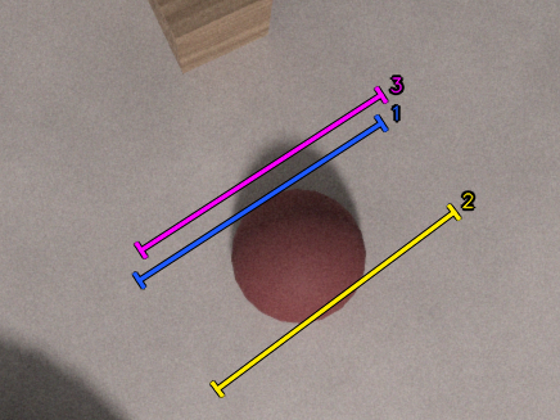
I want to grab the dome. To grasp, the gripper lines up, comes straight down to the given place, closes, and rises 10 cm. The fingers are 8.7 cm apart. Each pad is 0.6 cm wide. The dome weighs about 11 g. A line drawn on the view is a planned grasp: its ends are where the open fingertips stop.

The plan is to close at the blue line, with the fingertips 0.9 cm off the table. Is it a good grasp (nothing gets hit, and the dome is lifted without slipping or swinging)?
No.
